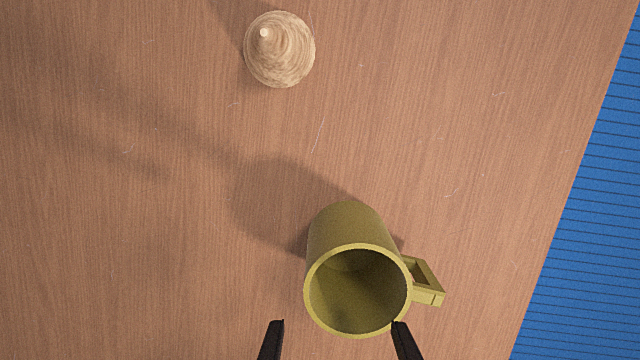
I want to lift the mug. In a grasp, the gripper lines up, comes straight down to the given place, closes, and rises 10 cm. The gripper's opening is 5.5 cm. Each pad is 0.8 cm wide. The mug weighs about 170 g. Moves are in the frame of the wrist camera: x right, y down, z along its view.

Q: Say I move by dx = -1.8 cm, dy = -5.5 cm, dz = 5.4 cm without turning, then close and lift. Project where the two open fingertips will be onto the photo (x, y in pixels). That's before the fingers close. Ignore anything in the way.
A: (266, 208) and (346, 209)

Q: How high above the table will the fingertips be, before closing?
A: 4.4 cm

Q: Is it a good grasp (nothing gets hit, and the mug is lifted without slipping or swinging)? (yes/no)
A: no

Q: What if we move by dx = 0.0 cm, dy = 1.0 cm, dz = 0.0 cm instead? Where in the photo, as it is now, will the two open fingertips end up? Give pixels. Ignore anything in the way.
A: (284, 345) and (390, 346)

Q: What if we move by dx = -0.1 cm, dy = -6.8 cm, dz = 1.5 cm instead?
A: (285, 191) and (382, 192)
